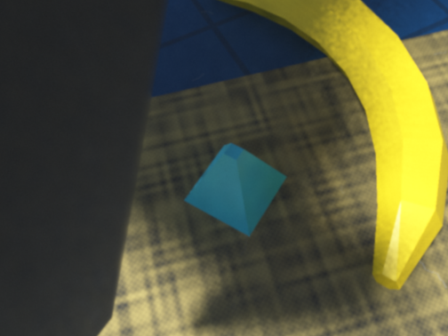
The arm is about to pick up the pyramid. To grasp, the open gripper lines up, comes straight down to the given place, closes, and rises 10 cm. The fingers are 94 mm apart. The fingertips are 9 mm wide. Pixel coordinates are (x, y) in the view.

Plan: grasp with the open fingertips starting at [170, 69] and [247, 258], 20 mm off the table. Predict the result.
It slips out as the fingers close.
